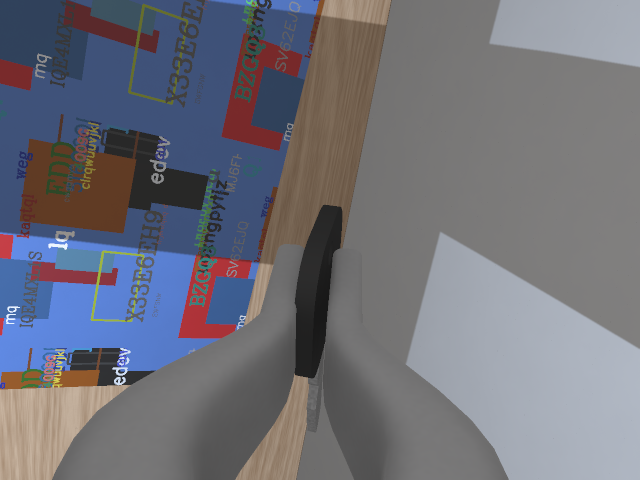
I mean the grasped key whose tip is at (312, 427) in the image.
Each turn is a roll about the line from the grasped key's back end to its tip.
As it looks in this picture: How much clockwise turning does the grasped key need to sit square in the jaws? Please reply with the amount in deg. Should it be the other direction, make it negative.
-7
